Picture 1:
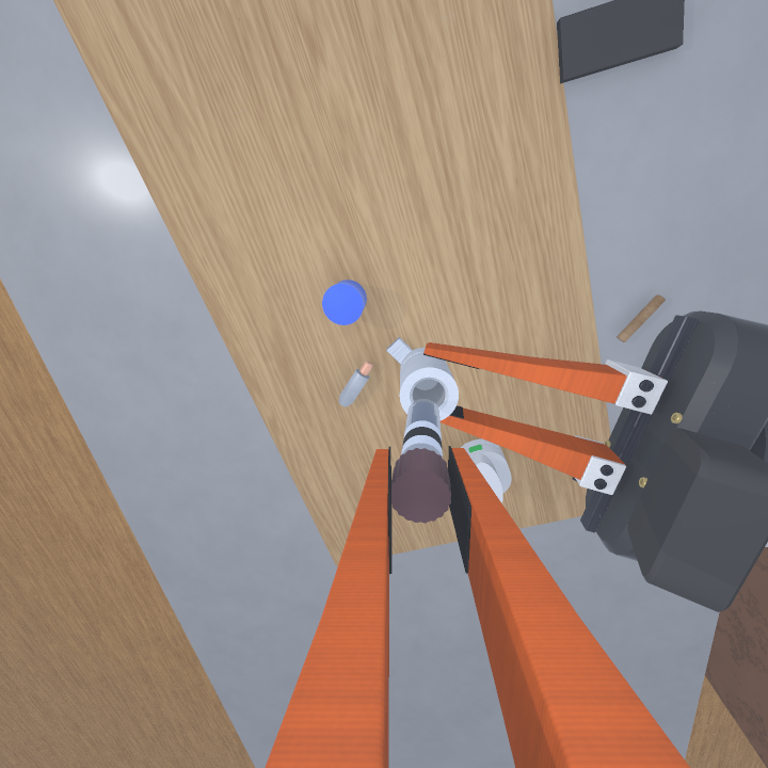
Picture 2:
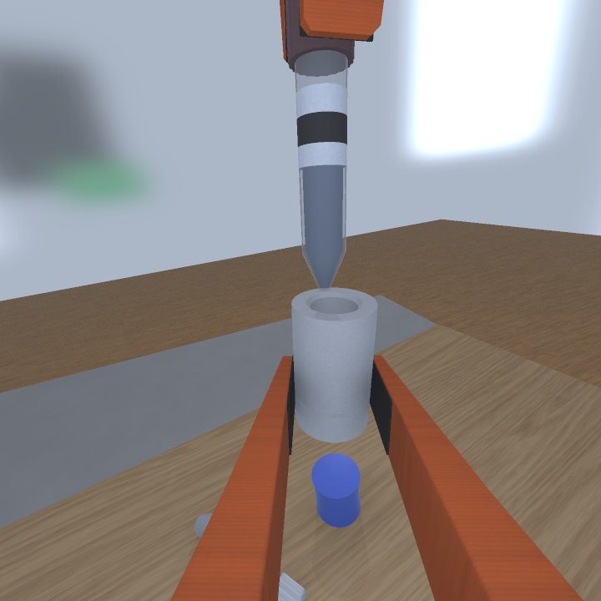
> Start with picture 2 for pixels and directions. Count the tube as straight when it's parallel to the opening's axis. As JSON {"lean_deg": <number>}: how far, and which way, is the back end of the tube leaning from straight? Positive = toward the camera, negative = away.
{"lean_deg": -3.7}
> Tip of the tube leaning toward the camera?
Yes
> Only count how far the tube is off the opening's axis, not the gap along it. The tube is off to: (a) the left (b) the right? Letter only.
a
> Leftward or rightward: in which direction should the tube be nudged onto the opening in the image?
Rightward
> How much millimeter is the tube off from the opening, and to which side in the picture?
3.1 mm to the left
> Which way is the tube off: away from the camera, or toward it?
away
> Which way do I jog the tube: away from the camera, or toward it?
toward
